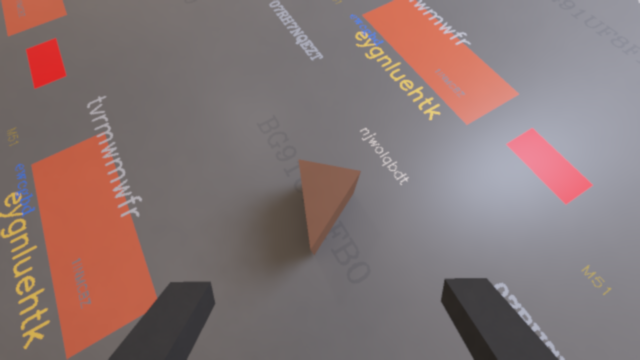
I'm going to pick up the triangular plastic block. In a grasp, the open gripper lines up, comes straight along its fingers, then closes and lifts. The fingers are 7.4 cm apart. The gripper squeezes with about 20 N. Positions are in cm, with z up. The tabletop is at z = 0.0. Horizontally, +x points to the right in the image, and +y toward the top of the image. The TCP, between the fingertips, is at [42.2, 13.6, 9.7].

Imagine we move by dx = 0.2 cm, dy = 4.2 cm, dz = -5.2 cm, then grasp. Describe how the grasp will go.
It slips out of the fingers as they lift.
